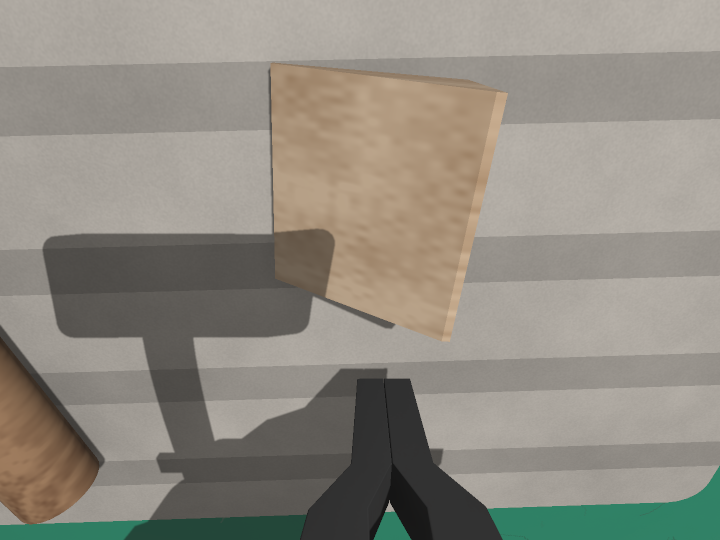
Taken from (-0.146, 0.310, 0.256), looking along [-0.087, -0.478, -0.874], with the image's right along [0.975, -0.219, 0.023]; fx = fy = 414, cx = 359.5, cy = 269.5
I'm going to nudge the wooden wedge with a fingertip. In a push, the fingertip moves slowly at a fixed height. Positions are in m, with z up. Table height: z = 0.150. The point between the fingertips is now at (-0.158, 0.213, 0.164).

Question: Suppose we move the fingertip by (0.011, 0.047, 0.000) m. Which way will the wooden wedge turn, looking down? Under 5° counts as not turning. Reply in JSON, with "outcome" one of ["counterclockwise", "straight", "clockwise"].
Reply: {"outcome": "straight"}

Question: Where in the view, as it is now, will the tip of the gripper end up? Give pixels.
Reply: (388, 258)

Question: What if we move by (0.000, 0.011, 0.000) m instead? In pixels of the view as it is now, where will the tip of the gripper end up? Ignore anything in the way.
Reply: (375, 371)
